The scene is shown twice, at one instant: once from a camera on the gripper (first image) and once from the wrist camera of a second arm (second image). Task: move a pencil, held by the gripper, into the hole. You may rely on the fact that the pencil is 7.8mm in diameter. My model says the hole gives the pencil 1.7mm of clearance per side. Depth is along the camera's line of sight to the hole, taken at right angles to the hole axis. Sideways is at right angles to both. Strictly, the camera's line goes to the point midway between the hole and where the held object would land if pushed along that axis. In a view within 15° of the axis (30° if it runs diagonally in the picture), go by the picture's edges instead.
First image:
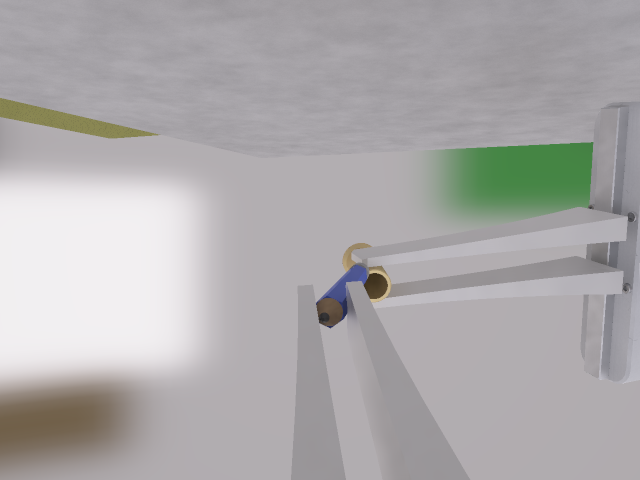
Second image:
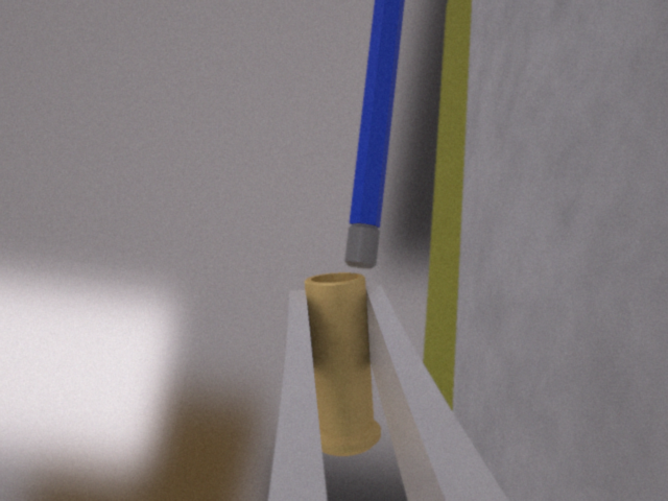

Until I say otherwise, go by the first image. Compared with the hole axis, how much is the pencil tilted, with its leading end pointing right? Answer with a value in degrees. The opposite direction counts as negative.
6.3
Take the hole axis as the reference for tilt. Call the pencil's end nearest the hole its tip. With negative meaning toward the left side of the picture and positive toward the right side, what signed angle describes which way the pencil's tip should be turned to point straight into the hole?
-6.3°
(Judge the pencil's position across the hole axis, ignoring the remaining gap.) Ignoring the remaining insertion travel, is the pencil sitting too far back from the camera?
No.
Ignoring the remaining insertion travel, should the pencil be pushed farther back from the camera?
Yes.
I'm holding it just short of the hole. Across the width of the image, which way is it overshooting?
To the left.
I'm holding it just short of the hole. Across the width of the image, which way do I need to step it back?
To the right.
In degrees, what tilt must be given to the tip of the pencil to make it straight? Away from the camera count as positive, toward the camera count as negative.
-15.5°
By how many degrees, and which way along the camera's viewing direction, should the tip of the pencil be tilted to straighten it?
15.5° toward the camera
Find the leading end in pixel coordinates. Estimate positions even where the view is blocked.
(359, 272)
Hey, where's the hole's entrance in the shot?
(374, 286)
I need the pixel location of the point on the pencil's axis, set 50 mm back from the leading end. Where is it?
(347, 288)
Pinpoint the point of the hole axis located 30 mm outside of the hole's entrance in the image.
(388, 312)
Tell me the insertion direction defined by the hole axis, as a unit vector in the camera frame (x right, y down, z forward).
[-0.07, -0.23, 0.97]
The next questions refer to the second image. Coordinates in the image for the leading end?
(359, 267)
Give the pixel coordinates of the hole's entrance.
(334, 277)
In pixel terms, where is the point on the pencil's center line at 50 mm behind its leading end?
(382, 69)
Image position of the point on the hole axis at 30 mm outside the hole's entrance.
(325, 147)
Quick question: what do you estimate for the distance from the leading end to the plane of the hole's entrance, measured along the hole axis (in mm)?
1.0 mm
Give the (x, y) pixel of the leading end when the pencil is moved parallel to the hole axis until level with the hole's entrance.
(360, 271)
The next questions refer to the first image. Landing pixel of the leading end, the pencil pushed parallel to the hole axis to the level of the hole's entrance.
(359, 271)
